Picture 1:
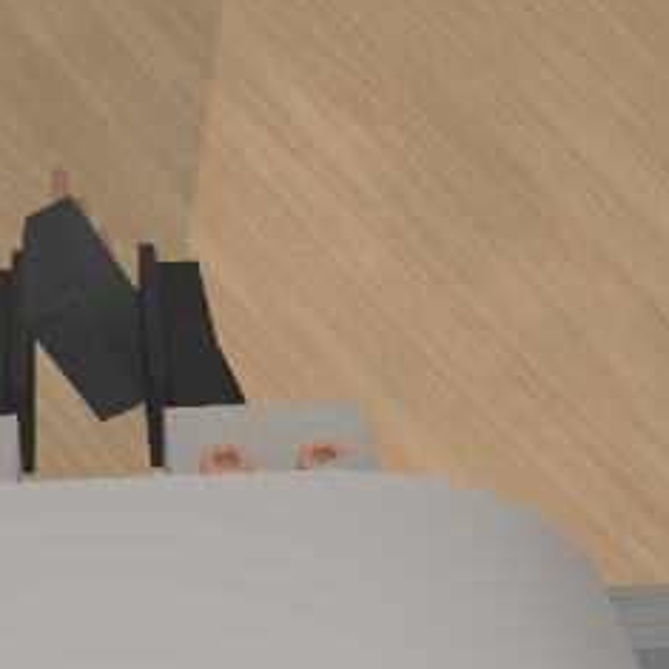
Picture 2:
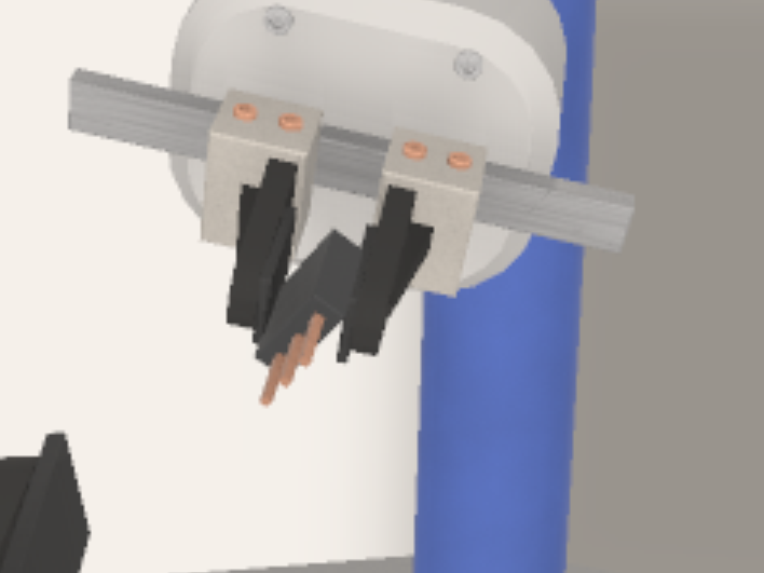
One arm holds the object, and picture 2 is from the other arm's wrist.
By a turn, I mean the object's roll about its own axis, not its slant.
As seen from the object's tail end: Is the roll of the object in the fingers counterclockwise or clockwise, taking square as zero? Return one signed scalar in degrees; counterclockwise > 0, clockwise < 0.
28

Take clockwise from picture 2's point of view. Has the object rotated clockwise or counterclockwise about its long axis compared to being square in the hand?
clockwise

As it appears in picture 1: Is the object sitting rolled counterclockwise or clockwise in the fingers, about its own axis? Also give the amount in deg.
counterclockwise, 28°
